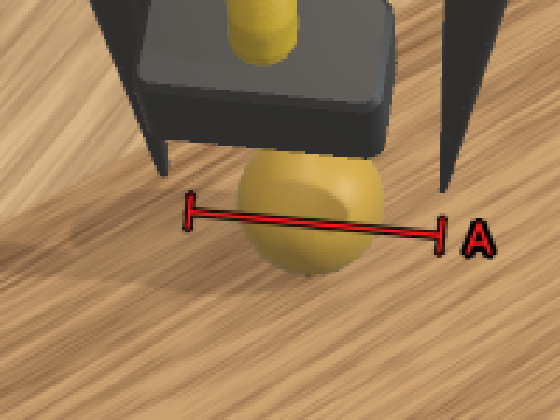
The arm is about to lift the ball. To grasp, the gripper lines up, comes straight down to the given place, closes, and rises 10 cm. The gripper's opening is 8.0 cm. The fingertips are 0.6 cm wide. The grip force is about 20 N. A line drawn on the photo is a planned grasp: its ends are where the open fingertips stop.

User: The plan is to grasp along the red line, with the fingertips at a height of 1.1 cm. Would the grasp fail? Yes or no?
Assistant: No
